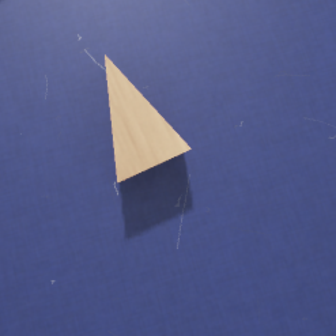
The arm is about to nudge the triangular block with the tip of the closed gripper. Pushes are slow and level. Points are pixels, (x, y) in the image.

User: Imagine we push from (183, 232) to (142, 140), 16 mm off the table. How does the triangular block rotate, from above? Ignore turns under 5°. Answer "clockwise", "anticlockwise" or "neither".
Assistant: neither
